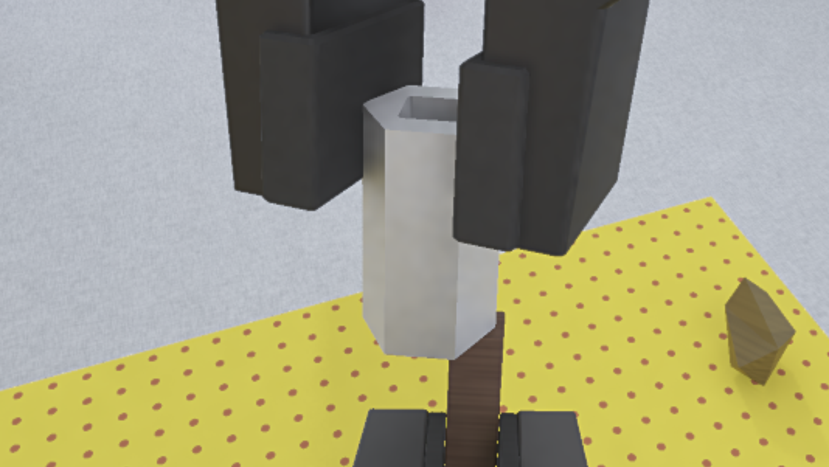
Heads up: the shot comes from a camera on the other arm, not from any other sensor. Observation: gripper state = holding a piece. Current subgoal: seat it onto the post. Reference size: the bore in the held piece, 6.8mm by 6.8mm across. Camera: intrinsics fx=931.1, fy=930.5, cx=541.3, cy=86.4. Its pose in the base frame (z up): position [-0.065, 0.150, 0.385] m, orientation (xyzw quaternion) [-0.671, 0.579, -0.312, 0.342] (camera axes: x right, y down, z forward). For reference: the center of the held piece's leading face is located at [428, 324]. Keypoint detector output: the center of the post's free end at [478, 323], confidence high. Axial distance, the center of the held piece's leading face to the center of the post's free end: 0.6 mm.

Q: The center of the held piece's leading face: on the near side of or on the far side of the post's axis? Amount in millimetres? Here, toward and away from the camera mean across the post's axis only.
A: Near side, 1 mm

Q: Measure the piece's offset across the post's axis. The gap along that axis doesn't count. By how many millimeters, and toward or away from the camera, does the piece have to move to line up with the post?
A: 1 mm away from the camera.

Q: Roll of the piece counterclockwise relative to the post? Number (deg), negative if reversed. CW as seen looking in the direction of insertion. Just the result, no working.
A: -2.5

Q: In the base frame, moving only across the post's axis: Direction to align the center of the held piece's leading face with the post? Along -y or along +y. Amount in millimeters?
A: -y, 5 mm

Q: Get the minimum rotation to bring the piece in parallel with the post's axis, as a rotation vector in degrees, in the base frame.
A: [0, 4, 0]

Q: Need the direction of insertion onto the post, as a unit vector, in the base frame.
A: [-0.32, 0.00, -0.95]

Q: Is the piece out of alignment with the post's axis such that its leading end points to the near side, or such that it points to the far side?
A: Far side

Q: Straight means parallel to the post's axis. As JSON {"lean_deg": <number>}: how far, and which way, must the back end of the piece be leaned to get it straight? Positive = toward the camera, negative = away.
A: {"lean_deg": -3.5}
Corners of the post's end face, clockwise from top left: [454, 308], [505, 311], [504, 339], [449, 336]
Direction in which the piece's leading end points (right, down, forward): [-0.06, 0.94, 0.34]
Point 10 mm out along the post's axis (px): [482, 247]
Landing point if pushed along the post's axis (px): [428, 328]
